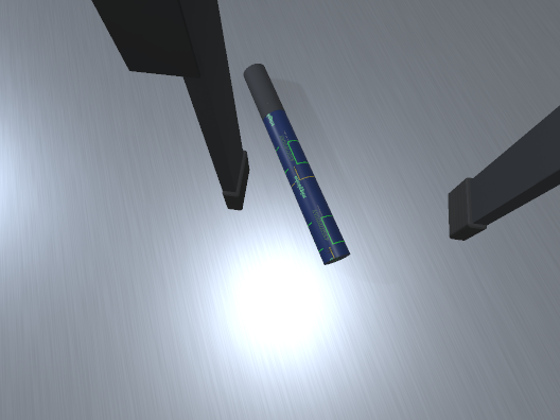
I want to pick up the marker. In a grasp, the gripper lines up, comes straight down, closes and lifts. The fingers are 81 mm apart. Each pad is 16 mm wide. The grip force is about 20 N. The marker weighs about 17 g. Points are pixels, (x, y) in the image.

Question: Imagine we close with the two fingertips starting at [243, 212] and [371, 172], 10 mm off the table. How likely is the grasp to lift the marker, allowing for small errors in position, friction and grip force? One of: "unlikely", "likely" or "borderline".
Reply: borderline
